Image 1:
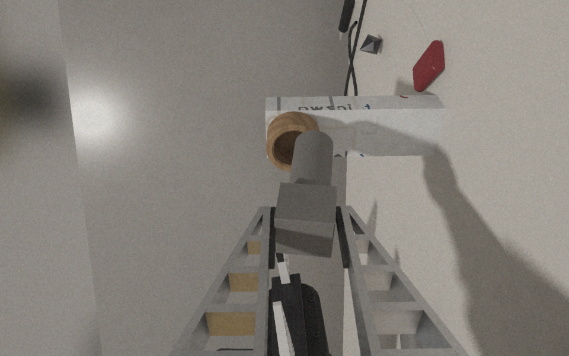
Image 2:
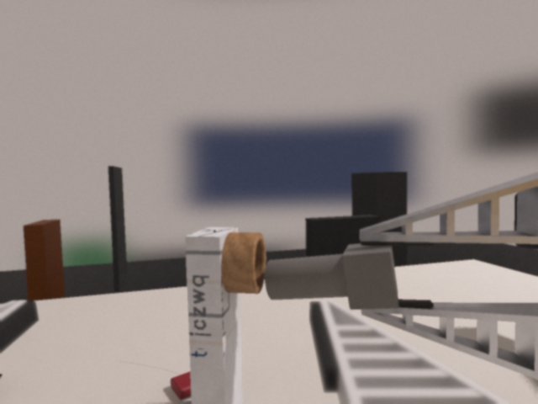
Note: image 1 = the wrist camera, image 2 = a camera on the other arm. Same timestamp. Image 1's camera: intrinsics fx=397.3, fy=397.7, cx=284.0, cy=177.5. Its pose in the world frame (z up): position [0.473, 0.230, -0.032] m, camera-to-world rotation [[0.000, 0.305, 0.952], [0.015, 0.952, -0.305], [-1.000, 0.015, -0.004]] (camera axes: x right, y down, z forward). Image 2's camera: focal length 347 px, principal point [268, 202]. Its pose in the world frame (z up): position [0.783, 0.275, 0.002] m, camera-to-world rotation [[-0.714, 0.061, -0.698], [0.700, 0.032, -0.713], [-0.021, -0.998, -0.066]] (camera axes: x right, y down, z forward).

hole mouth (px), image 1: [294, 149]
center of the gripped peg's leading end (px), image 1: [314, 145]
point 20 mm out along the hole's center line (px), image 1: [295, 172]
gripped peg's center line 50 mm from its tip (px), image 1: [305, 222]
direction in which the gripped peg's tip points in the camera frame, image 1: [0.12, -0.72, 0.69]
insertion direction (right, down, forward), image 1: [-0.01, -0.60, 0.80]
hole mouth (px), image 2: [260, 262]
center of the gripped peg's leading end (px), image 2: [271, 279]
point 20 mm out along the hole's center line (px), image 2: [300, 263]
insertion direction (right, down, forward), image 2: [-0.98, 0.01, 0.18]
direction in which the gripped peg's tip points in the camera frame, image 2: [-0.93, 0.13, 0.34]
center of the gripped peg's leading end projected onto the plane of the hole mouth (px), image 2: [262, 279]
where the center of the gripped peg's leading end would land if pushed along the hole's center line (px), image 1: [313, 140]
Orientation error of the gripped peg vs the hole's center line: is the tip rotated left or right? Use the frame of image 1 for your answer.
right
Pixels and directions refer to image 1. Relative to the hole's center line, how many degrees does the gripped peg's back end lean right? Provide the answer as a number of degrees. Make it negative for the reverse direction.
-9
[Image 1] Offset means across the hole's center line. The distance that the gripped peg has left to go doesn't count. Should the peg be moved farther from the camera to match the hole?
Yes
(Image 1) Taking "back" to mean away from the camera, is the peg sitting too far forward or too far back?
too far forward
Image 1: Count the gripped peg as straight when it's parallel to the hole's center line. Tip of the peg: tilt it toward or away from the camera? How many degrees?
Away, 8°
